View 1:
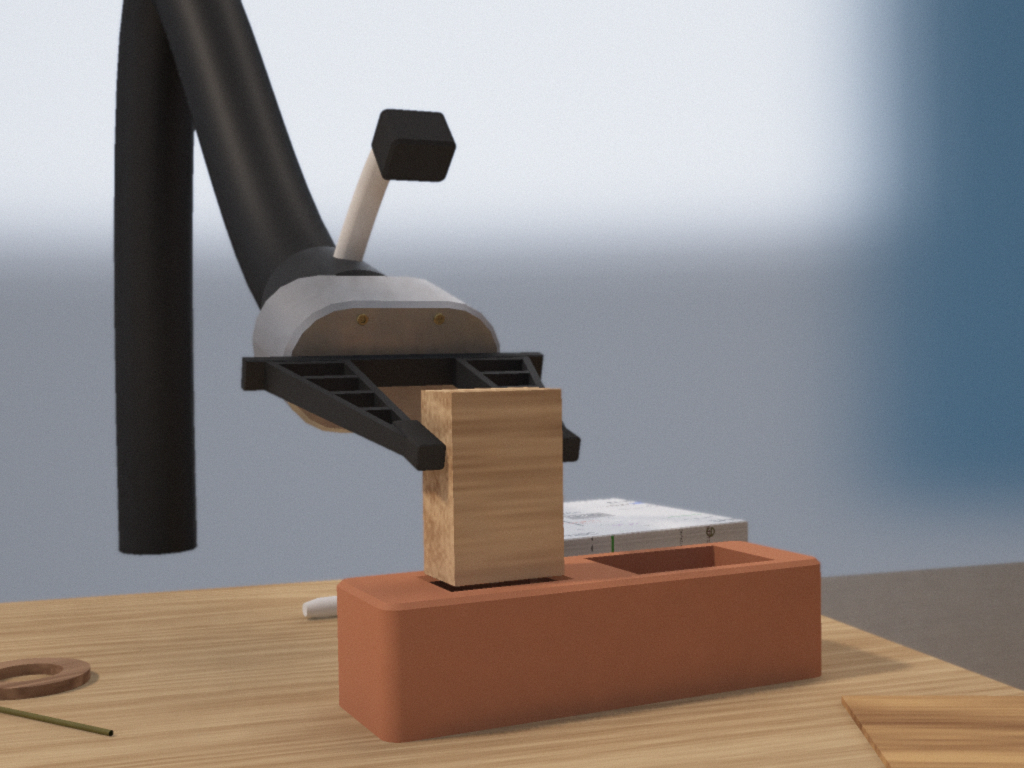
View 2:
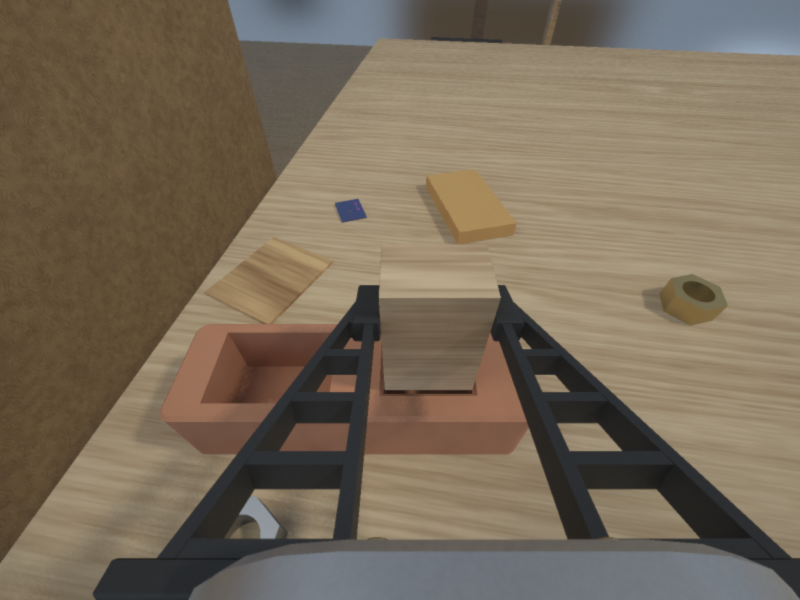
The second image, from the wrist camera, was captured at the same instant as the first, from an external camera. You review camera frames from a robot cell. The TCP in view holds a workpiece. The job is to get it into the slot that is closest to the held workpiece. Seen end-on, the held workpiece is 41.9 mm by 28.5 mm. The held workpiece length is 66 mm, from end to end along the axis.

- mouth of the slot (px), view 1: [494, 577]
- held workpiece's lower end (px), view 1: [493, 574]
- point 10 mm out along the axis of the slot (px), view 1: [493, 549]
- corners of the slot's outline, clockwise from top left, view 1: [422, 576], [530, 566], [567, 578], [454, 590]
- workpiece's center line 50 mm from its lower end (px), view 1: [491, 434]
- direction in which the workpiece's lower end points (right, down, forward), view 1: [0.02, 1.00, 0.03]
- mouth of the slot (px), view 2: [426, 365]
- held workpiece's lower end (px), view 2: [427, 364]
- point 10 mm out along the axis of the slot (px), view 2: [427, 354]
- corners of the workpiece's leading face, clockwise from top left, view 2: [386, 341], [465, 341], [472, 390], [384, 390]
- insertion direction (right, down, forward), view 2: [0.00, 0.67, 0.75]
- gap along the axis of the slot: 1 mm
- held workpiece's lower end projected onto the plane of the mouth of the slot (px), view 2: [426, 365]
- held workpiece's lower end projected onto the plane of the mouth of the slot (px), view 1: [493, 577]
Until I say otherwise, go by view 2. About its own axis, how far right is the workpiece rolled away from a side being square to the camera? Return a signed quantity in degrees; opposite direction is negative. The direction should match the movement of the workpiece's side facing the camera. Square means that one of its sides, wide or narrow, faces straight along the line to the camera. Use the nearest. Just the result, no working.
8
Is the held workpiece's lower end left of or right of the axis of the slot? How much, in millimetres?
0 mm
